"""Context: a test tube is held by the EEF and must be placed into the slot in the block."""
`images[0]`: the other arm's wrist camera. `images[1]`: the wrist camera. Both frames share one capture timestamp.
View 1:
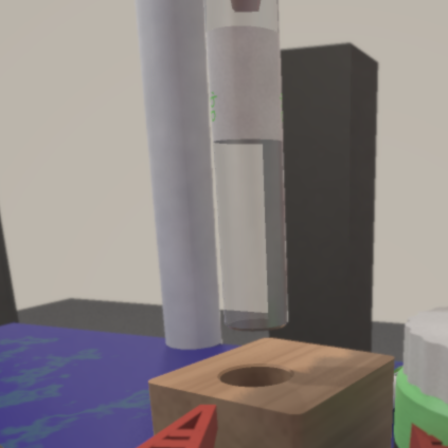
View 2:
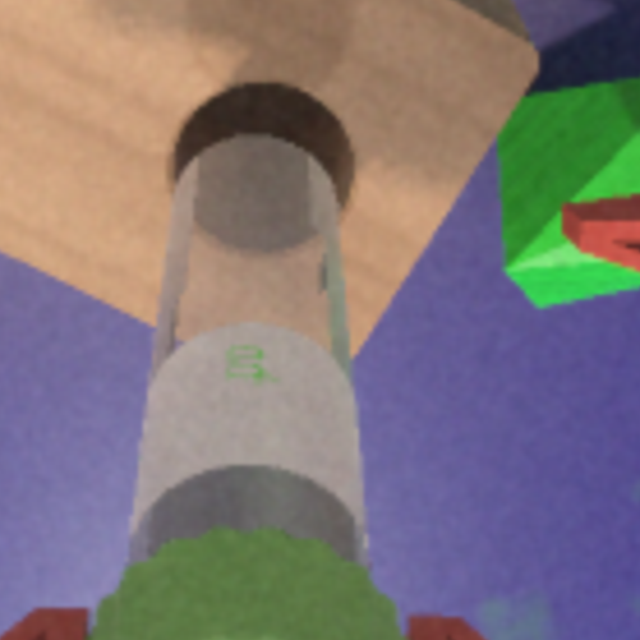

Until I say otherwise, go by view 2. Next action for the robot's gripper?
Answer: It's lined up and straight, so guide it straight in.
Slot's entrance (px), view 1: (256, 374)
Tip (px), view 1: (256, 324)
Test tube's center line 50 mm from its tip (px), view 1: (248, 143)
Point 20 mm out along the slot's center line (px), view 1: (253, 309)
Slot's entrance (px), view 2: (263, 170)
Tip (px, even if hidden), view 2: (254, 210)
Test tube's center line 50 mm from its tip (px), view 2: (251, 416)
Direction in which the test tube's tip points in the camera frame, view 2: [0.00, -0.51, 0.86]
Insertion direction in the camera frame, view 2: [0.00, -0.50, 0.86]
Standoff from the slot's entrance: 15.2 mm
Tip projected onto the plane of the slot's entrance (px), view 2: (255, 165)
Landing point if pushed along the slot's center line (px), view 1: (258, 373)
